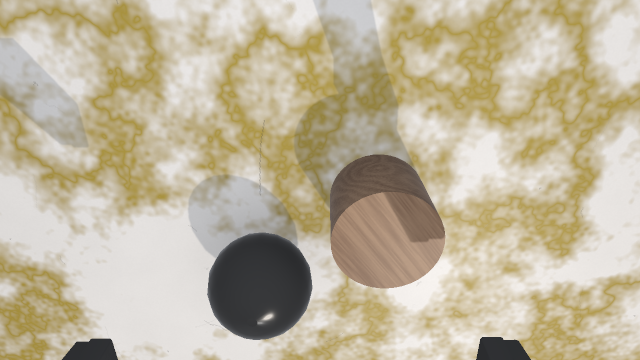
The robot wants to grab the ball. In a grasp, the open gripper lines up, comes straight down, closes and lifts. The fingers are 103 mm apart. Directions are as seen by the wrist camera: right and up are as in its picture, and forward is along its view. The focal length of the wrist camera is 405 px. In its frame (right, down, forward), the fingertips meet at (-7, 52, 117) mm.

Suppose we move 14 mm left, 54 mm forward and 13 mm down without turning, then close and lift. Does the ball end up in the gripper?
No.

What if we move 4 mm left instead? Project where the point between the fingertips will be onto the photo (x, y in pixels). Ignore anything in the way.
(280, 358)

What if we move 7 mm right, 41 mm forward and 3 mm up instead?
(320, 304)

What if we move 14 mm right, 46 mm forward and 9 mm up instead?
(336, 285)
